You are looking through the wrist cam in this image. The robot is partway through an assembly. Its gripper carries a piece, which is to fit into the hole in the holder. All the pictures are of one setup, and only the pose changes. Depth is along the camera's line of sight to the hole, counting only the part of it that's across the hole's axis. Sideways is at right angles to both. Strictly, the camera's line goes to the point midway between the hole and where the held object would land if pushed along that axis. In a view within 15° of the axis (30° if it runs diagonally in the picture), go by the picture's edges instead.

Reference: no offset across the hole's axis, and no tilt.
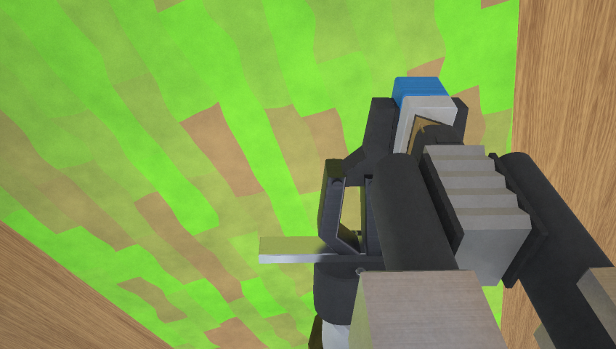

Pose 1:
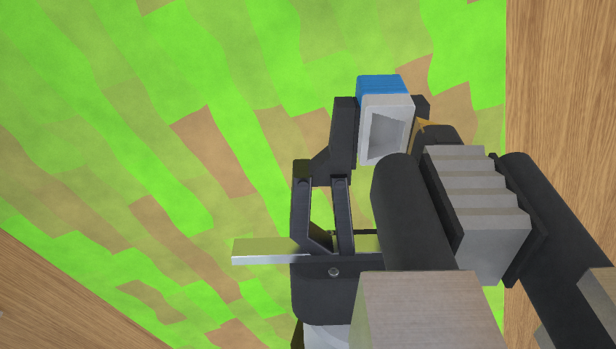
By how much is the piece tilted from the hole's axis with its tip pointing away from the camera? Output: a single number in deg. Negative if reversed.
0

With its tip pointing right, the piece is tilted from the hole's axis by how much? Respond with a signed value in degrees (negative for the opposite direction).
0

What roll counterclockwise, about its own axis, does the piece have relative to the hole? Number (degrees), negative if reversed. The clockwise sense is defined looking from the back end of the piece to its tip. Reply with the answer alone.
-1
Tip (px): [425, 139]
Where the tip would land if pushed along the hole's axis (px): [425, 139]

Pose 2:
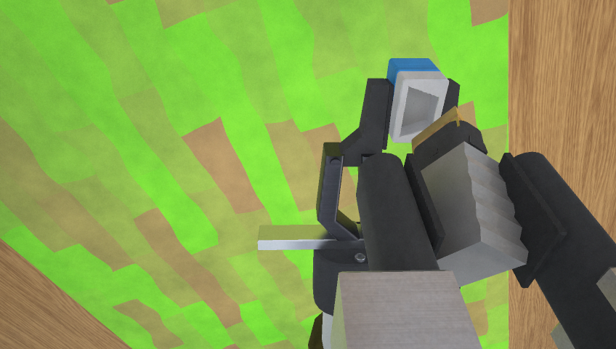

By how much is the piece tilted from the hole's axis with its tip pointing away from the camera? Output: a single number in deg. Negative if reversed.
-7

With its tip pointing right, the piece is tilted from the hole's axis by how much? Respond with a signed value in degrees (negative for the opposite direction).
17

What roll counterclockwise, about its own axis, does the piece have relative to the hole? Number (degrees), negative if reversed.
-31
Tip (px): [444, 130]
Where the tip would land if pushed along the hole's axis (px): [434, 115]

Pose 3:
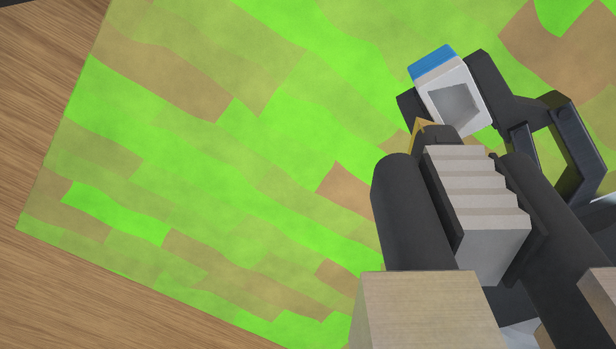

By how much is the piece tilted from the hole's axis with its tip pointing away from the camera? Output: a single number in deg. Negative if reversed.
-9

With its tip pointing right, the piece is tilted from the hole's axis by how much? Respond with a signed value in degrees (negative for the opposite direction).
-1

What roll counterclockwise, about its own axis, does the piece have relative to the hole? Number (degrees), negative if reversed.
-36
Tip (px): [425, 139]
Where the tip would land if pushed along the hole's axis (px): [424, 137]

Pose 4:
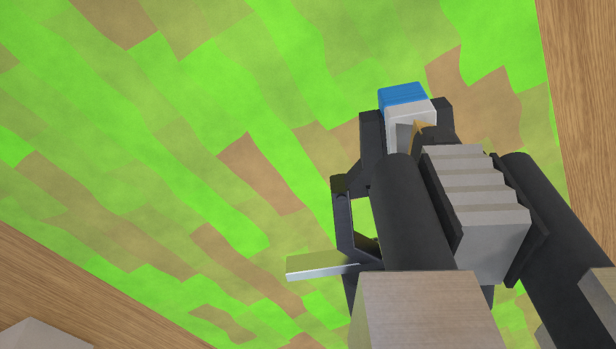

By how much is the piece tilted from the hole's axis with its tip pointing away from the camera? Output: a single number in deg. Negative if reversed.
0

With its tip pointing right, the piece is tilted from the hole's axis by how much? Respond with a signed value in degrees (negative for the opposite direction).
-1

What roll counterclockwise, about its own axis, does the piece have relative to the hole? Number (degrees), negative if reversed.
-10
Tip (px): [424, 141]
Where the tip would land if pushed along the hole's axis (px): [422, 137]

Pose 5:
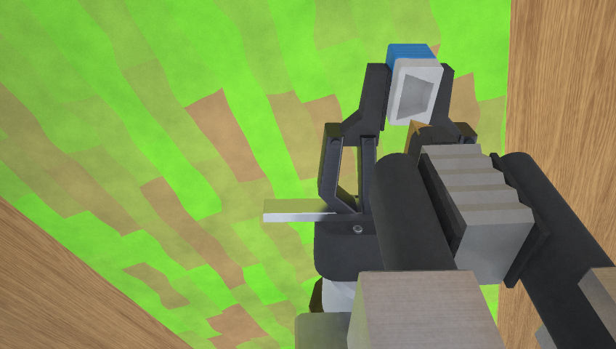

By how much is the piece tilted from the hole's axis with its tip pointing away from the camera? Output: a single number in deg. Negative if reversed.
1

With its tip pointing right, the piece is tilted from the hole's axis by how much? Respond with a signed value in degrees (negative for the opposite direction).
-4

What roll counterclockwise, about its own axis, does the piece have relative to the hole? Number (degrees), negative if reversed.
0
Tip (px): [420, 142]
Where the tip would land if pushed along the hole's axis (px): [405, 109]
